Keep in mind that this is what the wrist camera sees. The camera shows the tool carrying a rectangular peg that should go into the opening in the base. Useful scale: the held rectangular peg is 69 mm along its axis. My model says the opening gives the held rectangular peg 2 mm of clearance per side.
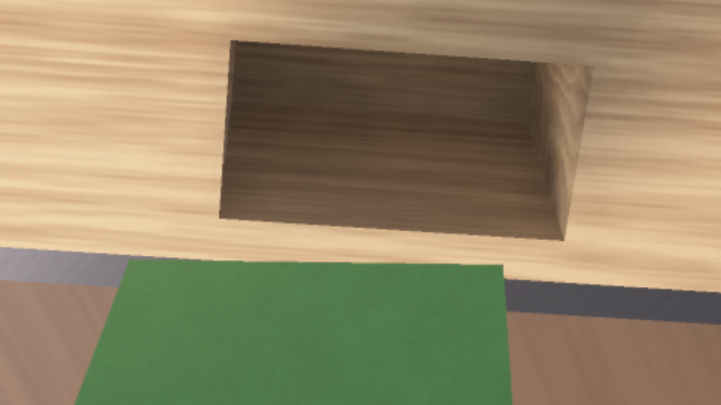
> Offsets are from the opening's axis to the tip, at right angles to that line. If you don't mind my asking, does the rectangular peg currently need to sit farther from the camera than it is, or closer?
closer

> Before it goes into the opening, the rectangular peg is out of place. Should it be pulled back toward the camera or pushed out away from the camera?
Pulled back

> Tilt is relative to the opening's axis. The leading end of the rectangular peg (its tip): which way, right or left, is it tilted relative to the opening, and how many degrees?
Right, 5°

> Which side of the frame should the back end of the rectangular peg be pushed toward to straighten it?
Right

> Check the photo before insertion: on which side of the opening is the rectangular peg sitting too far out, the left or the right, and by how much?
The left, 12 mm

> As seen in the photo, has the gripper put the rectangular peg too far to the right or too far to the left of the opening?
It has put it too far to the left.

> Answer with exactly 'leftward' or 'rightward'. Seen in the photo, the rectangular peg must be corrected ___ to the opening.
rightward

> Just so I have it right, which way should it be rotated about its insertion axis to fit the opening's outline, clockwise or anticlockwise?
Clockwise
